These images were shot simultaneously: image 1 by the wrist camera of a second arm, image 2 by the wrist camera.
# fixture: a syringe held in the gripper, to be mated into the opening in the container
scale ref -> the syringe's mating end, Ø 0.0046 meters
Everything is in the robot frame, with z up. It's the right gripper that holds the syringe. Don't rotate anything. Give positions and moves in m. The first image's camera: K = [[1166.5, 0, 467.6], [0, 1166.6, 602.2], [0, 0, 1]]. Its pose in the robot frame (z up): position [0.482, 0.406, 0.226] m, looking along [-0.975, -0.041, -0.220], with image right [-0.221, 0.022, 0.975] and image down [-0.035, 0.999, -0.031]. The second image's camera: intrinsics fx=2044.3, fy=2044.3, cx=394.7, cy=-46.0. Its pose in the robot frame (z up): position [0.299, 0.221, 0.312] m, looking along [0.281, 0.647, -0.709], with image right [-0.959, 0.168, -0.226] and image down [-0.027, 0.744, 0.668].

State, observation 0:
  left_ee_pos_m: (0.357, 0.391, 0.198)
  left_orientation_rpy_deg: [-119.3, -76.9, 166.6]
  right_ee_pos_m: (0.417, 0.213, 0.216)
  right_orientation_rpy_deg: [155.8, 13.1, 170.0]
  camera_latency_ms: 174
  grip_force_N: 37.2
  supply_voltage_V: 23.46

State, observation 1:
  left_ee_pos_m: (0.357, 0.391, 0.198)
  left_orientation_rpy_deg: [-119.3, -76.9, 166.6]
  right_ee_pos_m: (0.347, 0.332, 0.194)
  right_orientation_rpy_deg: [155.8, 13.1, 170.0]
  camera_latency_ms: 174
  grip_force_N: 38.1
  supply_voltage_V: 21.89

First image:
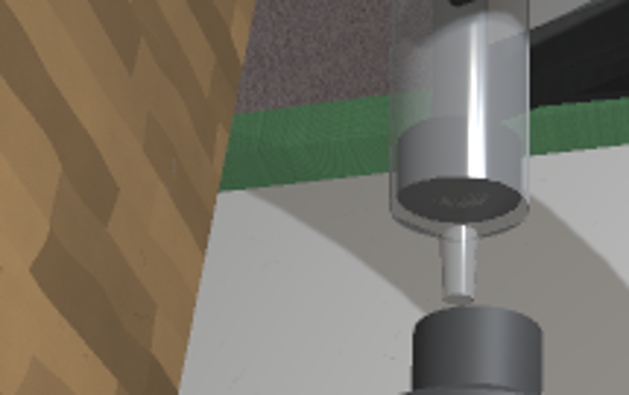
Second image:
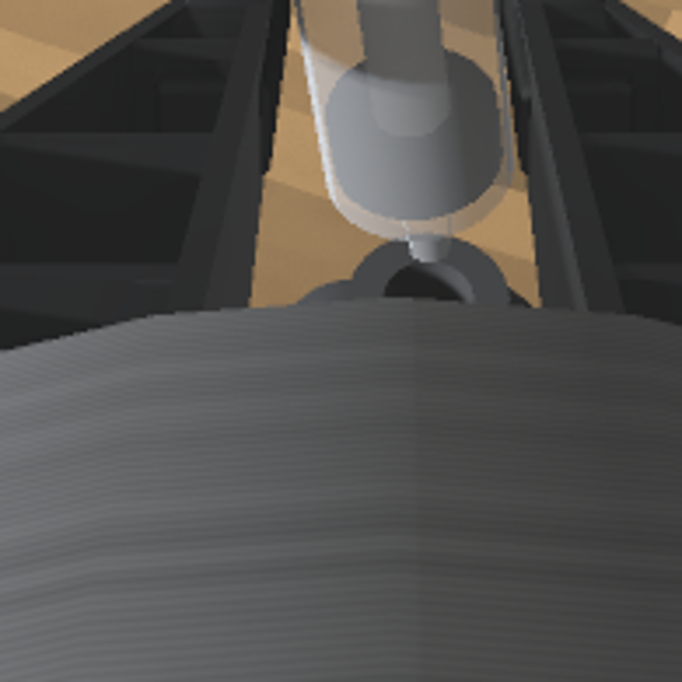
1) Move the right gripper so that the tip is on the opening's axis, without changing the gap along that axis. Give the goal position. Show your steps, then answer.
Now at (0.347, 0.332, 0.194)
Move by (0.000, 0.000, 0.002)
x: 0.347 + 0.000 = 0.347
y: 0.332 + 0.000 = 0.332
z: 0.194 + 0.002 = 0.196
So: (0.347, 0.332, 0.196)
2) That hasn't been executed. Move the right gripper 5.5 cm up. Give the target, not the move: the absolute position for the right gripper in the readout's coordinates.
(0.347, 0.332, 0.249)
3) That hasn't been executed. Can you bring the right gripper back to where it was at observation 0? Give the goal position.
(0.417, 0.213, 0.216)
